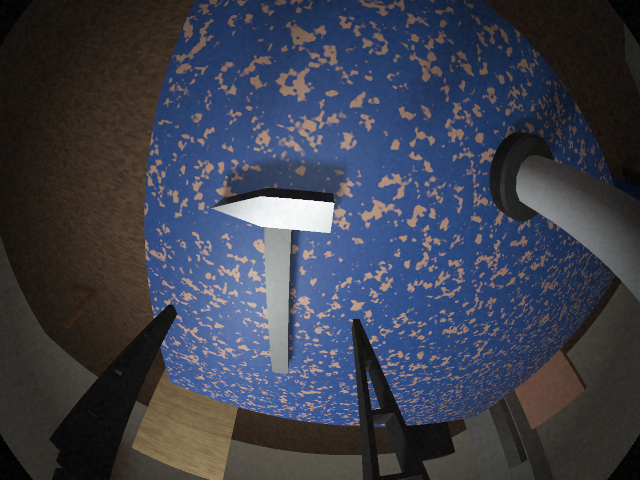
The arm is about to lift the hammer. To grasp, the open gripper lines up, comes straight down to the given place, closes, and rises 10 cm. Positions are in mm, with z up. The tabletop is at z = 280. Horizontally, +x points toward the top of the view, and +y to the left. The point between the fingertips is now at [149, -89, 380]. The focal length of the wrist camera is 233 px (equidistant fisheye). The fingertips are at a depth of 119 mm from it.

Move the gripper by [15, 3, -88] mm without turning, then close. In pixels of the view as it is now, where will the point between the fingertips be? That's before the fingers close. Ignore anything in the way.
[274, 226]

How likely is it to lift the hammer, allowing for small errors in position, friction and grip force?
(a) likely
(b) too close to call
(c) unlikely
a
